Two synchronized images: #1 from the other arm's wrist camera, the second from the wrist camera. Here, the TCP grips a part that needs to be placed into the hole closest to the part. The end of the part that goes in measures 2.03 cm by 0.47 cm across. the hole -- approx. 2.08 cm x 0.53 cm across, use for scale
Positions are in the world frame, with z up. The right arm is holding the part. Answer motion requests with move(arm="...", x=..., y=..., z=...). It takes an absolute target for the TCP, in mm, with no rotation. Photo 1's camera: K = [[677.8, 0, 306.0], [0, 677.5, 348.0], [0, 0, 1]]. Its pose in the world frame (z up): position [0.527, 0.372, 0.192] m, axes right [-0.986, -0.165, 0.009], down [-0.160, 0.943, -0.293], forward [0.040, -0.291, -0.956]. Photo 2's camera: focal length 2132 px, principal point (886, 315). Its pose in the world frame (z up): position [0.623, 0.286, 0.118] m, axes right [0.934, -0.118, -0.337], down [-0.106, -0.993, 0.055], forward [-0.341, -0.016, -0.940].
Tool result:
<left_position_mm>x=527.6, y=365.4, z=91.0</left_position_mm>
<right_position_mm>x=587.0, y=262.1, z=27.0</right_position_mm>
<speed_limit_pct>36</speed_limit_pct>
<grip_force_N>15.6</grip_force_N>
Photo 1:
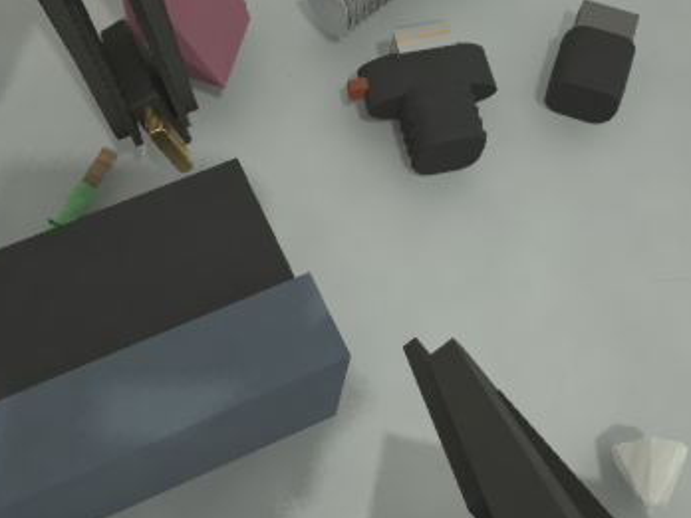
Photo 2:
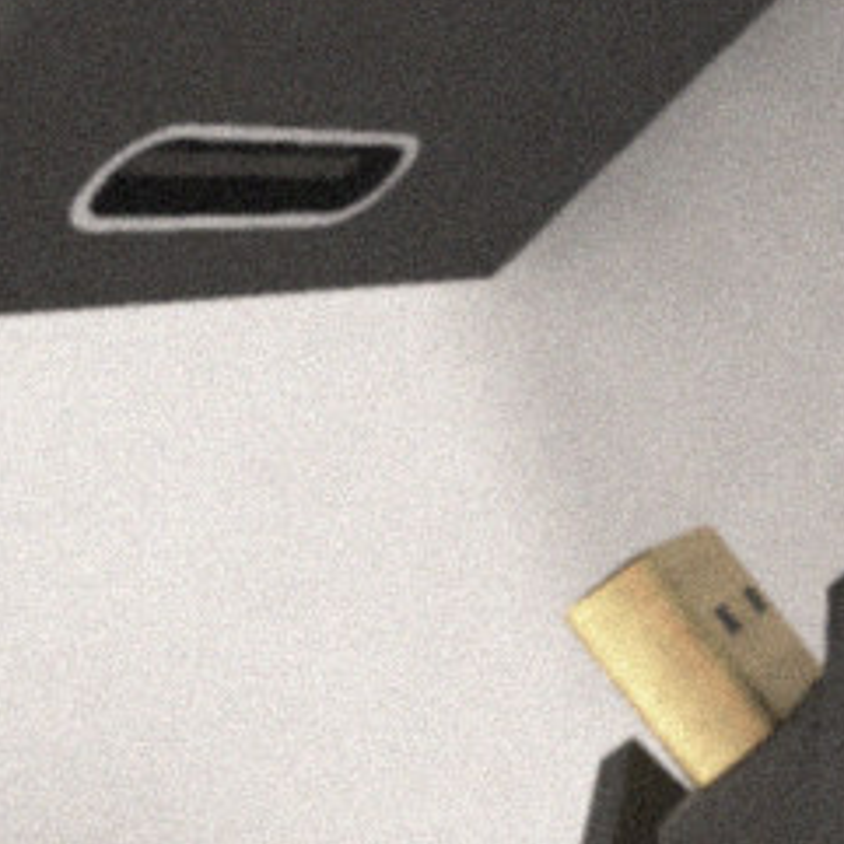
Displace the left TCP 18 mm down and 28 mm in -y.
move(arm="left", x=527.6, y=337.4, z=73.0)
